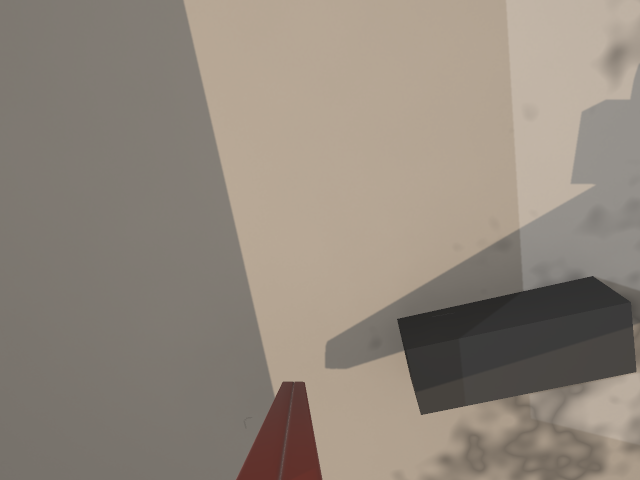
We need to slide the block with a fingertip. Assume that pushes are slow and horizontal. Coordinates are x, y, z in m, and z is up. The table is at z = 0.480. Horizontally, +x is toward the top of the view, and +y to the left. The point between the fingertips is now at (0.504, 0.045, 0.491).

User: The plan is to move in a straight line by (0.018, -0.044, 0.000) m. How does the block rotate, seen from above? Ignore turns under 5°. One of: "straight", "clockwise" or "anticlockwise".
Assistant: clockwise
